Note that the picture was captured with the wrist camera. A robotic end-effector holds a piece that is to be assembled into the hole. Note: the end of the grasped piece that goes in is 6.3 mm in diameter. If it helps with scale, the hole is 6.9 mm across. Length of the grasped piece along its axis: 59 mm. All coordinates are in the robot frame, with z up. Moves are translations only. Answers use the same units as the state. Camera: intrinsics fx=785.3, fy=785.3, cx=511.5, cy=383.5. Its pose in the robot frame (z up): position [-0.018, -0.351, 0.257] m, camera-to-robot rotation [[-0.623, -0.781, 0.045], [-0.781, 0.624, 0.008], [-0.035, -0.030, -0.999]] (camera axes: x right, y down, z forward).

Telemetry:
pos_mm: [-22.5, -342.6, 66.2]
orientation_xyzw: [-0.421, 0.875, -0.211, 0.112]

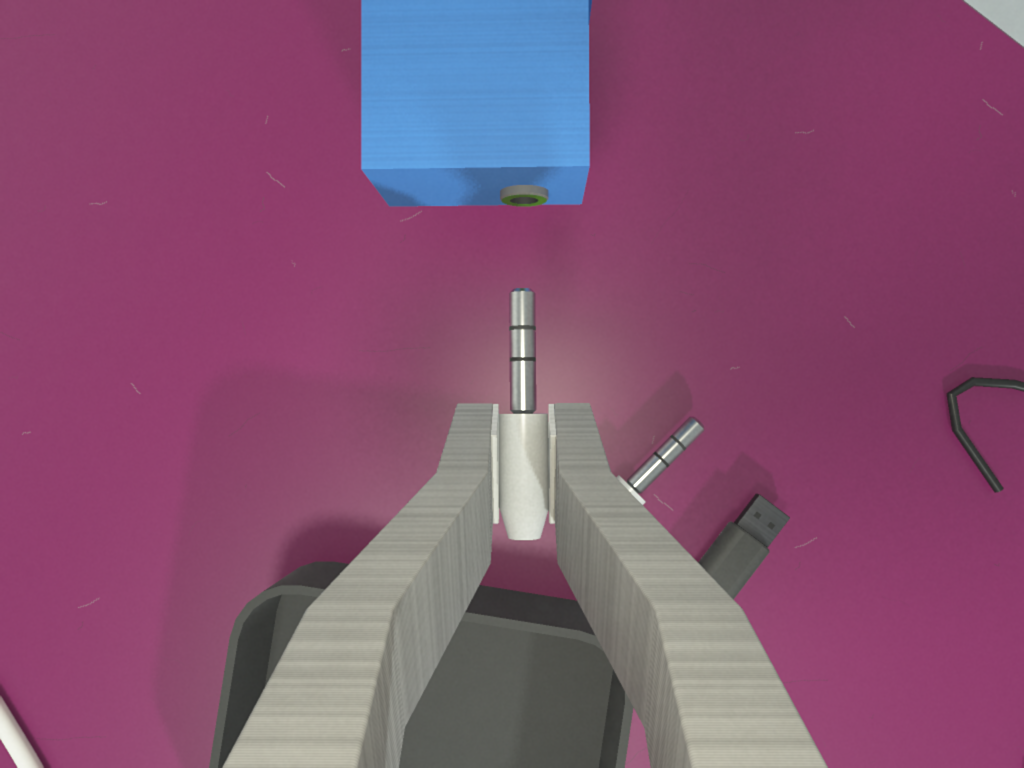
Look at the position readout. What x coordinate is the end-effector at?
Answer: -22.5
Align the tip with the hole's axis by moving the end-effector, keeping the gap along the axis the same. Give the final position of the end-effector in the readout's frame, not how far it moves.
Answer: [-22.9, -343.1, 66.1]
